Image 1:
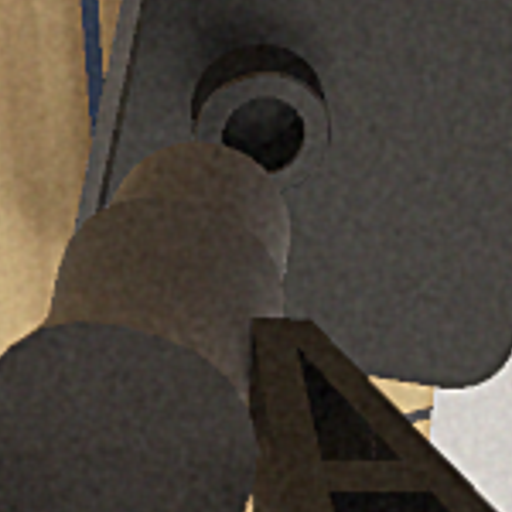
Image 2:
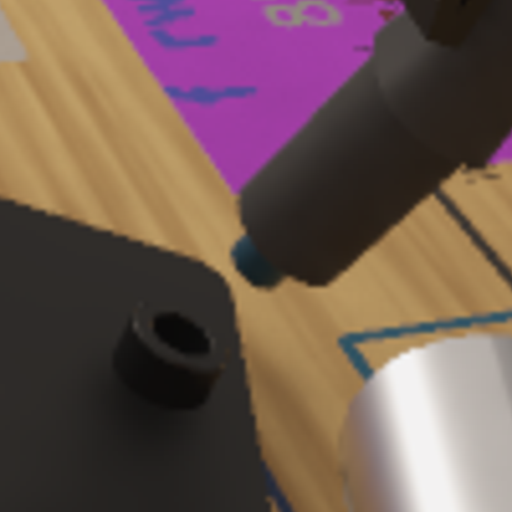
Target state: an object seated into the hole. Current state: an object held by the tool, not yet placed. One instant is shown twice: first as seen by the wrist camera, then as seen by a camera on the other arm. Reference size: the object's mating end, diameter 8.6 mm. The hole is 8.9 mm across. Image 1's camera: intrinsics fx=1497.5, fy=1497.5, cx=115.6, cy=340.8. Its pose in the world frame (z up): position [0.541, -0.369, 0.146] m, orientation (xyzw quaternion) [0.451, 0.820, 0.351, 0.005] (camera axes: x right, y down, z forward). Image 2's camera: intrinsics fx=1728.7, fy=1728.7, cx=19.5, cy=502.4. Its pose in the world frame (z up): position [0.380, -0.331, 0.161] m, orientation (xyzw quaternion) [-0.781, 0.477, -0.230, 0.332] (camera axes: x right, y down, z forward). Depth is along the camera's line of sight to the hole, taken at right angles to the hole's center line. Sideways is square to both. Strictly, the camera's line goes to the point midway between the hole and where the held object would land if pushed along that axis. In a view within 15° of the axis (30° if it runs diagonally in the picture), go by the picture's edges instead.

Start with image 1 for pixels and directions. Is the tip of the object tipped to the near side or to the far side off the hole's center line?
far side

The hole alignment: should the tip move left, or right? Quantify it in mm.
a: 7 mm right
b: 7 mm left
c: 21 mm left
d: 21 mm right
a

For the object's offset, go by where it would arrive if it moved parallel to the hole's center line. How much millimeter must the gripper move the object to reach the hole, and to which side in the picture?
7 mm to the right

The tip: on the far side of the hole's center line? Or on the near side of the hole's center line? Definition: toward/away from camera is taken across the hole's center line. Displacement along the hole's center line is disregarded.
far side

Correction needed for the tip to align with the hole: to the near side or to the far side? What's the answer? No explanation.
near side

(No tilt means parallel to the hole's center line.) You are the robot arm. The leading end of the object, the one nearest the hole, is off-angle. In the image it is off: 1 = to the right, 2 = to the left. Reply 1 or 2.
1

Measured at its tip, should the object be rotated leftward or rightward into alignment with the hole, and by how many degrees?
Leftward, 7°
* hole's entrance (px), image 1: [263, 136]
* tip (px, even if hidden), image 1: [207, 208]
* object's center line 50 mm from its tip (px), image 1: [133, 405]
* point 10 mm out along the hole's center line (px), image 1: [271, 180]
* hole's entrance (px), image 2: [182, 333]
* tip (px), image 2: [254, 266]
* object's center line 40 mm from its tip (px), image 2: [457, 72]
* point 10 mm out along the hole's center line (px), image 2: [212, 278]
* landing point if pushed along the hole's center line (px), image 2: [218, 329]
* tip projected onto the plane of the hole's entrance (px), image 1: [202, 157]

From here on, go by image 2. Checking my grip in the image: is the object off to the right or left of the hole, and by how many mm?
Right, 4 mm

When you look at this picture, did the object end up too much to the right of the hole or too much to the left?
right

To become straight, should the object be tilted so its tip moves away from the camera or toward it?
It should be tilted so its tip moves toward the camera.

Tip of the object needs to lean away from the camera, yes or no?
No

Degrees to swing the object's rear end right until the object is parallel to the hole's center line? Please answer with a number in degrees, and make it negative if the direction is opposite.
-15

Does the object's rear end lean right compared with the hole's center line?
yes
